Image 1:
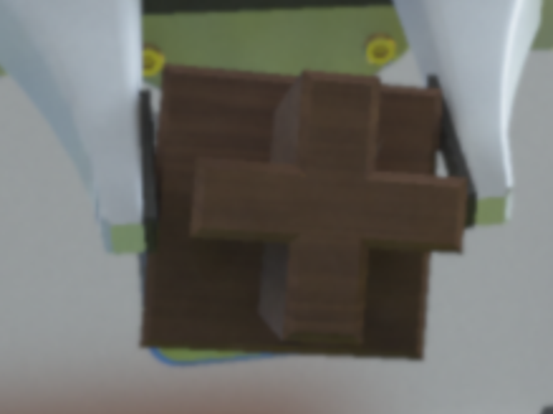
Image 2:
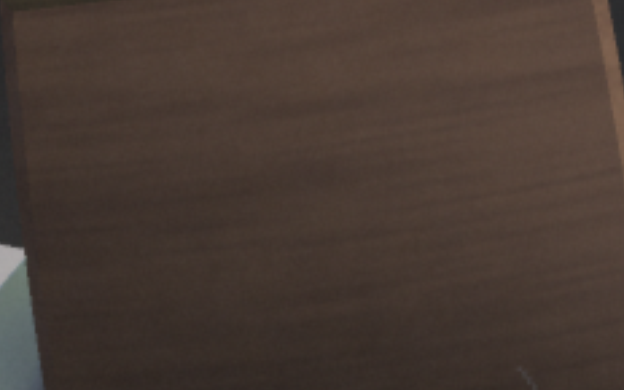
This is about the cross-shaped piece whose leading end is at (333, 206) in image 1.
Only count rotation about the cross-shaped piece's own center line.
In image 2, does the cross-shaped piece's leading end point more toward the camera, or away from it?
away
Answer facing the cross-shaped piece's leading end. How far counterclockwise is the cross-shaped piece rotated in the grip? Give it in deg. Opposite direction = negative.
-8
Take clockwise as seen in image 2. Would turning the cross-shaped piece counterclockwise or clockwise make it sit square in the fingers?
clockwise
